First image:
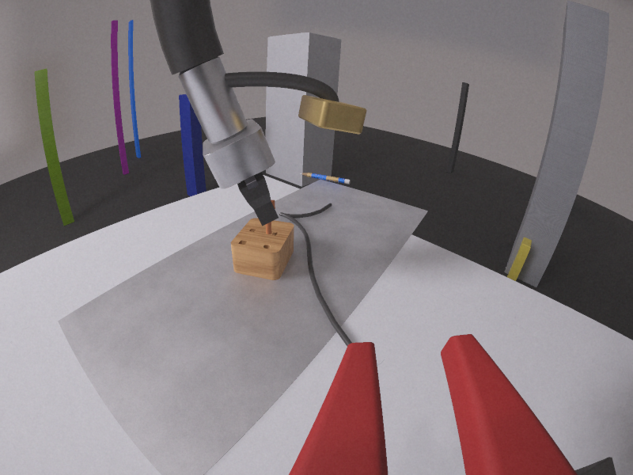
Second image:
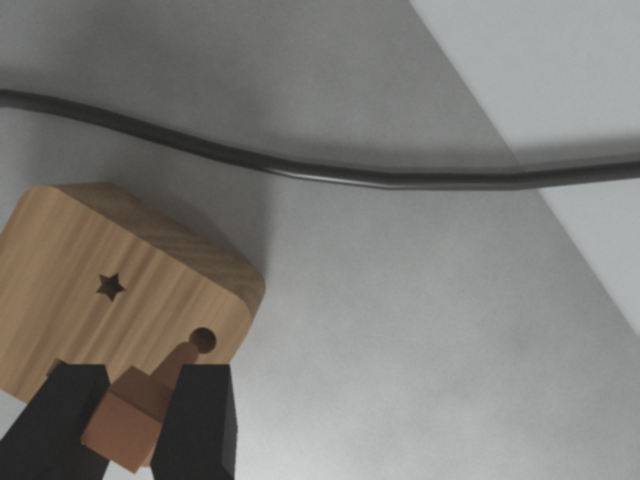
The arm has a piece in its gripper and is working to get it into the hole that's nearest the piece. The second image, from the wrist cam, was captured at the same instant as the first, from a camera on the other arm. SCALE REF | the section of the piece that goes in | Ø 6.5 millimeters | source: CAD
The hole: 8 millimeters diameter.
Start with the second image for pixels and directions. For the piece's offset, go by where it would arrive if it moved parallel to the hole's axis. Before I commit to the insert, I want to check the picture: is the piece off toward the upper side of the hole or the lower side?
It's off toward the upper side in the picture.
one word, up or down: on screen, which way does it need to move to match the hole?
down
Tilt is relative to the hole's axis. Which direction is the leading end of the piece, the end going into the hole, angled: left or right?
right
